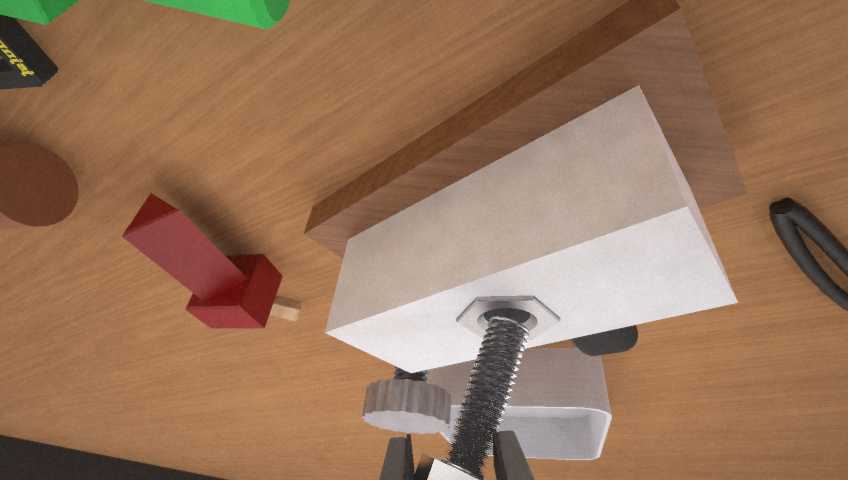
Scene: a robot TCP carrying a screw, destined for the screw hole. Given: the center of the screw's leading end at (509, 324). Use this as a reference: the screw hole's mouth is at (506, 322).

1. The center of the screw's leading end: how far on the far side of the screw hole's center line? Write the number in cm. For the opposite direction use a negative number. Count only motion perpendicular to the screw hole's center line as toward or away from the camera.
-0.24
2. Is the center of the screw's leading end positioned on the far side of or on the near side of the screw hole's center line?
near side
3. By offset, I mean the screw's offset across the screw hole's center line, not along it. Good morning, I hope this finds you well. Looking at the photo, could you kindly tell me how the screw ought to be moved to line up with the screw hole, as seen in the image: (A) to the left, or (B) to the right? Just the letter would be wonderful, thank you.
A
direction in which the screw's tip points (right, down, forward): [0.38, -0.83, 0.41]
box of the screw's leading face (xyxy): [490, 315, 529, 333]
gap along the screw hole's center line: 0.20 cm
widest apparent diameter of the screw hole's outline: 46 px
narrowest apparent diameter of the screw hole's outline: 20 px
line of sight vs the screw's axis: 72°
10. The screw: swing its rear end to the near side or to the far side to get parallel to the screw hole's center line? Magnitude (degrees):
near side, 7°
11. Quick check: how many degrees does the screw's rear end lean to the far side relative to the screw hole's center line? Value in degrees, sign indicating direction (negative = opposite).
7
